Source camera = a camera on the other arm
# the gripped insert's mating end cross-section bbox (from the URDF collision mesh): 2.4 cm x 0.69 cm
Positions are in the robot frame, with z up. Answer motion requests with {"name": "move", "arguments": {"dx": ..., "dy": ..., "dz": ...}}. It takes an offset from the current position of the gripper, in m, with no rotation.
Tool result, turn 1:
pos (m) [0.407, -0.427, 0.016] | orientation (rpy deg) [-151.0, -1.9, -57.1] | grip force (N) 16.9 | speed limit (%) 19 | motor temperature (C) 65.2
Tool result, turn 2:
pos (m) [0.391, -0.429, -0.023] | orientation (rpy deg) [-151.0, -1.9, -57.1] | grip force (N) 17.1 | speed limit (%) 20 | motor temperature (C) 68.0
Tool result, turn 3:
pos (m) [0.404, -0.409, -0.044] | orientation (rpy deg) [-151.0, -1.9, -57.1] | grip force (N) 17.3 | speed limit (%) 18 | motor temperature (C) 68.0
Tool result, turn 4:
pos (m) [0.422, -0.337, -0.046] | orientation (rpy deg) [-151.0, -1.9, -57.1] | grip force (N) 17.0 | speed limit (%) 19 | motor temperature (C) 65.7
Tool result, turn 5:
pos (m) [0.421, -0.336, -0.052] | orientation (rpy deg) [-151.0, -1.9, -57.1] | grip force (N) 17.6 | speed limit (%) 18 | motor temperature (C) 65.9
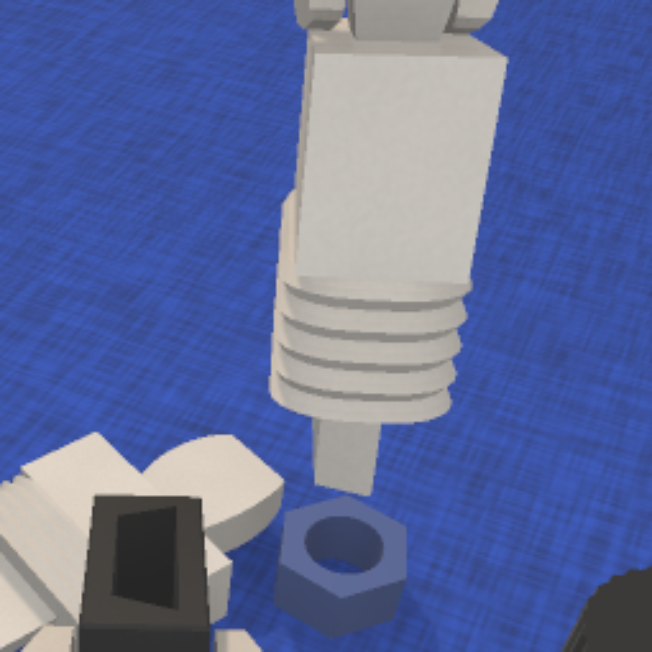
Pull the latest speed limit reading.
18%
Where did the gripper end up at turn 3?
[0.404, -0.409, -0.044]
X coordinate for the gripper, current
0.421 m
